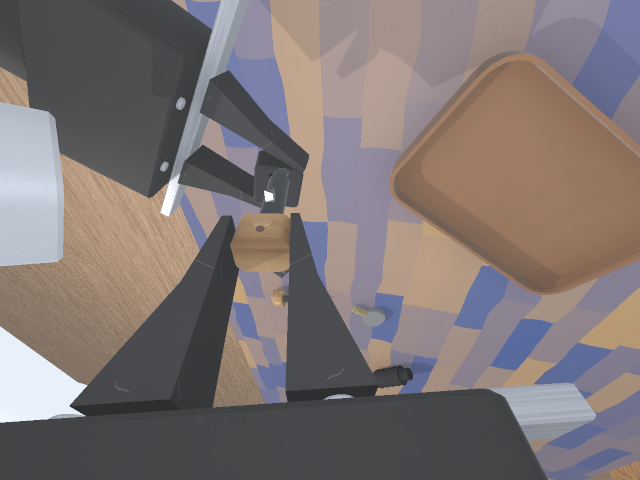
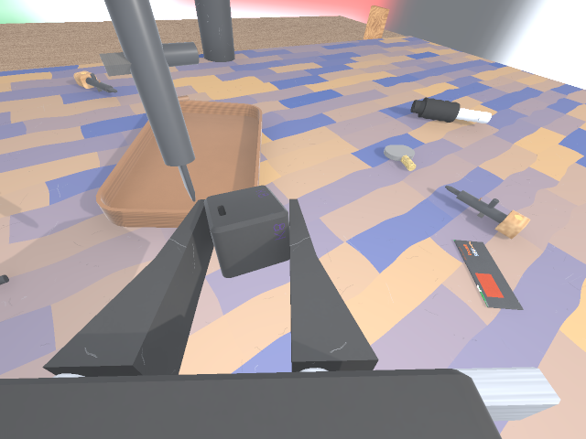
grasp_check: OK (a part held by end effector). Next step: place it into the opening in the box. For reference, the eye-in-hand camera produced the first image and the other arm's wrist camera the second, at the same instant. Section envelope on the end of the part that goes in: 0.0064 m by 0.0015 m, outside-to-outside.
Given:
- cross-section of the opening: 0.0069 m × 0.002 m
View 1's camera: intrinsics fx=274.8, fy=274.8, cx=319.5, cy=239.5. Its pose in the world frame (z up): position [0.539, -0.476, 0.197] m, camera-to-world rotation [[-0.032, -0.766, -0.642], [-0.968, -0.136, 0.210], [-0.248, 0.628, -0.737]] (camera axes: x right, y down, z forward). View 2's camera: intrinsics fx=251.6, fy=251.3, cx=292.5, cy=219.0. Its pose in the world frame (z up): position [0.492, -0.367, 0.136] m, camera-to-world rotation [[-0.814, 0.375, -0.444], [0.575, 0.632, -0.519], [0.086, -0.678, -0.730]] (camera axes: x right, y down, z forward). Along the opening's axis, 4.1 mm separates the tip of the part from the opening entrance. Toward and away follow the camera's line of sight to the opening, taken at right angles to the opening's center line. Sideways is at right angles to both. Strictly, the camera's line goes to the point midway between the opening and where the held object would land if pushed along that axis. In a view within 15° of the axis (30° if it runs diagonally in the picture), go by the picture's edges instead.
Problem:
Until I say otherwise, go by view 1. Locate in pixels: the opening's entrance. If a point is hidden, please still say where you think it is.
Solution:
(275, 176)
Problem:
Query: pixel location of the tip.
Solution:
(282, 168)
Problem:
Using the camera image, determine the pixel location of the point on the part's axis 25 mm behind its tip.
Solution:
(275, 196)
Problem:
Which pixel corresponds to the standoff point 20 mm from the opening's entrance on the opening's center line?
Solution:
(273, 198)
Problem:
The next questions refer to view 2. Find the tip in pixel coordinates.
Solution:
(193, 199)
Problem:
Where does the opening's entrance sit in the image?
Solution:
(221, 210)
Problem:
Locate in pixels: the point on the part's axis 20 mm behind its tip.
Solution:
(170, 130)
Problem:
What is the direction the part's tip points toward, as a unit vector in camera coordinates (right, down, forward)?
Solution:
[0.05, 0.81, 0.58]
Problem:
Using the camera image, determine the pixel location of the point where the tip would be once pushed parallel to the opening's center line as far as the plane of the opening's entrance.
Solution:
(196, 211)
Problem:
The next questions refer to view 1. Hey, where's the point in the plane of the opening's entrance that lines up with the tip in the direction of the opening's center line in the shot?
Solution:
(282, 164)
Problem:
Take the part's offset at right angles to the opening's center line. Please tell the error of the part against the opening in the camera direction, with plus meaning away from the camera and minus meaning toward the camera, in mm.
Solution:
-7 mm
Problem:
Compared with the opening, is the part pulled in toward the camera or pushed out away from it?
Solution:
Pulled in
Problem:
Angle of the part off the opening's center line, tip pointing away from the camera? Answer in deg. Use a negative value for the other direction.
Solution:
+1
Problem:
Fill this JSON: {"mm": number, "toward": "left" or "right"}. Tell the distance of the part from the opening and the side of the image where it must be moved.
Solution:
{"mm": 3, "toward": "left"}
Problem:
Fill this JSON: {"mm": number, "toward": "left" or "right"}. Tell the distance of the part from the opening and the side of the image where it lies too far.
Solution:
{"mm": 3, "toward": "right"}
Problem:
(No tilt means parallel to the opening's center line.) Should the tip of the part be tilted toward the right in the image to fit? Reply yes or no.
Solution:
no
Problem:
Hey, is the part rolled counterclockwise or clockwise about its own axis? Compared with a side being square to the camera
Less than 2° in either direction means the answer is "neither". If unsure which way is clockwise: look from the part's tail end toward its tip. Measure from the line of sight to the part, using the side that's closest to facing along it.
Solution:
counterclockwise
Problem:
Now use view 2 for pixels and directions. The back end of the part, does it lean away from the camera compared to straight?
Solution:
No
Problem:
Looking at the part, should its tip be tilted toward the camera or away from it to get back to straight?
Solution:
toward
